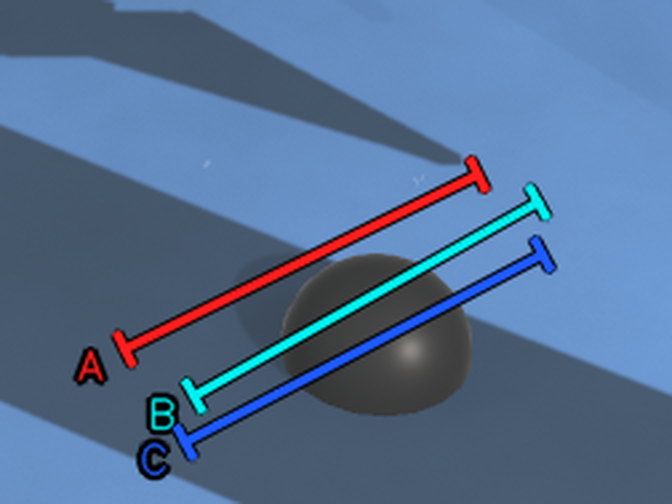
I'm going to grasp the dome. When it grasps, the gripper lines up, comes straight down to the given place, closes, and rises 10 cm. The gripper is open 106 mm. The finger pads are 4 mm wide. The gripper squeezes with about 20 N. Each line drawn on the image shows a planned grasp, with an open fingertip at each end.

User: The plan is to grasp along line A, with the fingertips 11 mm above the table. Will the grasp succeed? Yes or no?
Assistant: No
